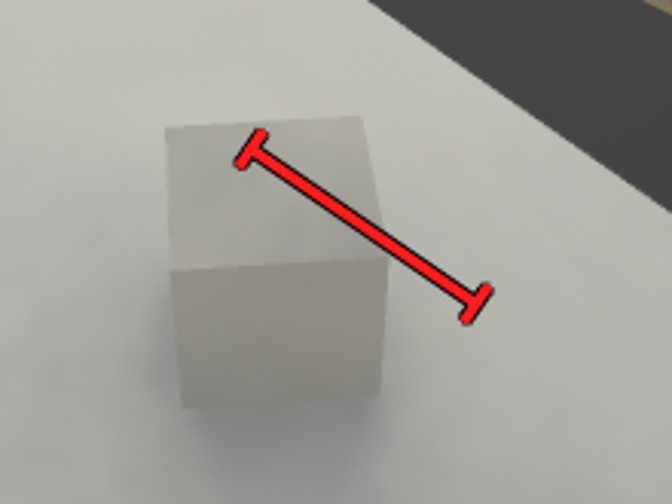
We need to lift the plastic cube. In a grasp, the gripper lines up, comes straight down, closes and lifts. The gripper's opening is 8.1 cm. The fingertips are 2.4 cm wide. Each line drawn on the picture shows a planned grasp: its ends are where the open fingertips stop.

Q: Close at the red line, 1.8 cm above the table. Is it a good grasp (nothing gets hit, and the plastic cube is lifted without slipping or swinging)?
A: No.
